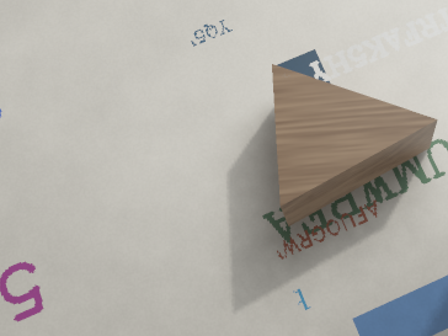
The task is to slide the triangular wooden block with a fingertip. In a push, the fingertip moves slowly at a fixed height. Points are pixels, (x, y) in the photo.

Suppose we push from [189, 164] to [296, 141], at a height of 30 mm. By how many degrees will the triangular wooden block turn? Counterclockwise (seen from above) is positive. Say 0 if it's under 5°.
0
